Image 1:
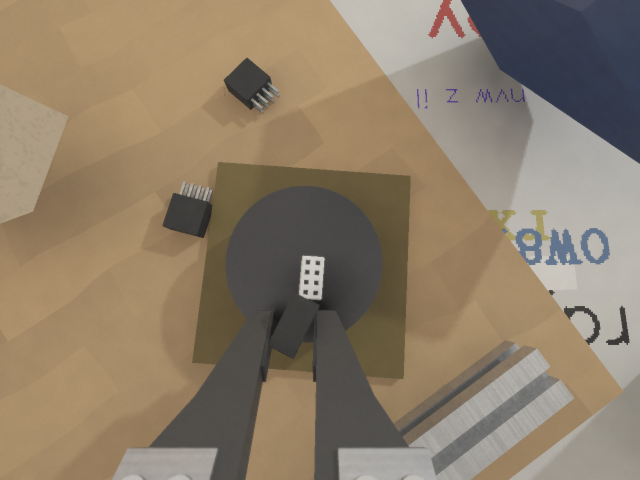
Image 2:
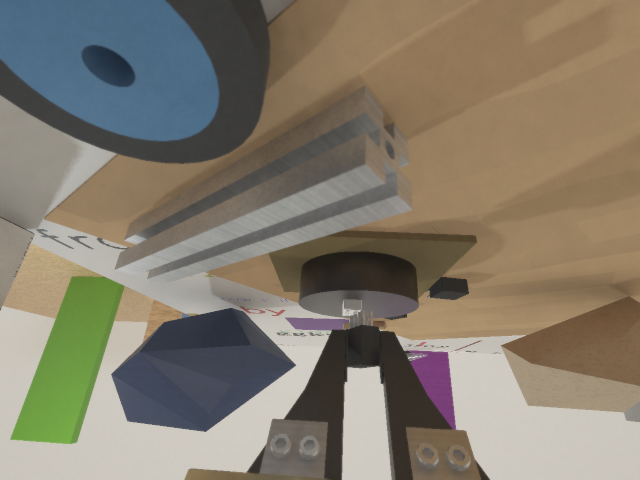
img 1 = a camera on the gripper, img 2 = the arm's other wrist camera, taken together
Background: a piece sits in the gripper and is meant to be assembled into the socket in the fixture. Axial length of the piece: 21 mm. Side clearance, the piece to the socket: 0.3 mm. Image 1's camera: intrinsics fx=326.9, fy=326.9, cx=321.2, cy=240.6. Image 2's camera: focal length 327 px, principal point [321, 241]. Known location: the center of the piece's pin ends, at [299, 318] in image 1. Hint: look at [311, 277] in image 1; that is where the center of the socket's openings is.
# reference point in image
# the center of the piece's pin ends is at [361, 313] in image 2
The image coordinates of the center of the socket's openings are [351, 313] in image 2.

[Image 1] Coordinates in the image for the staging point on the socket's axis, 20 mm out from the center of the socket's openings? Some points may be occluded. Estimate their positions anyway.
[309, 274]
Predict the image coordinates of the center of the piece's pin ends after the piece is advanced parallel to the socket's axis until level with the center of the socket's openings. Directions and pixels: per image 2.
[360, 306]
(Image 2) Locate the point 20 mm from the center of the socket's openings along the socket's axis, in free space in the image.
[351, 358]
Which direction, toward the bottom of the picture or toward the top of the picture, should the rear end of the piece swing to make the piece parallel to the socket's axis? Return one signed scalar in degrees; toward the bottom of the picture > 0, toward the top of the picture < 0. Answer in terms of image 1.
-1
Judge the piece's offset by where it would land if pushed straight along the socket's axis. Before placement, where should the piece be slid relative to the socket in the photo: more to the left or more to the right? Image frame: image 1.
It should be slid more to the right.
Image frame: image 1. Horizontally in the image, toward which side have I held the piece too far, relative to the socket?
The left.
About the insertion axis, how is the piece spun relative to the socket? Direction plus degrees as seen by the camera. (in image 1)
CW 23°
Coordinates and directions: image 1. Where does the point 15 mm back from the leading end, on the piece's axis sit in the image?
[295, 324]
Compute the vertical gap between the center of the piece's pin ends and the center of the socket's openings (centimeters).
0.31
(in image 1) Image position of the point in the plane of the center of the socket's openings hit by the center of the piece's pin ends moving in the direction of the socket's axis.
[299, 318]
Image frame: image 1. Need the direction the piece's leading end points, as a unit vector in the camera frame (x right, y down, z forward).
[0.01, 0.13, 0.99]
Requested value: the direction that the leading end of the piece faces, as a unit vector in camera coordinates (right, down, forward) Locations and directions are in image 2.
[0.04, -0.90, 0.43]
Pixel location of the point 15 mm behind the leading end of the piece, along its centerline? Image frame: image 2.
[361, 350]
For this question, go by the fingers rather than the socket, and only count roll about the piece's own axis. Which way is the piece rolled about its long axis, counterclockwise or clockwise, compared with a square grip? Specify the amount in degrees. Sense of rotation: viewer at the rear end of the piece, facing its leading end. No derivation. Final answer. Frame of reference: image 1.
27° clockwise
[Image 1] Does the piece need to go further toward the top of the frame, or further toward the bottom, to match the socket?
Further toward the top
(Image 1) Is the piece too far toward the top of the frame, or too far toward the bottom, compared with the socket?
Too far toward the bottom
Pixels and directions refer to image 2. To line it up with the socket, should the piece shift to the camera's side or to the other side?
the other side
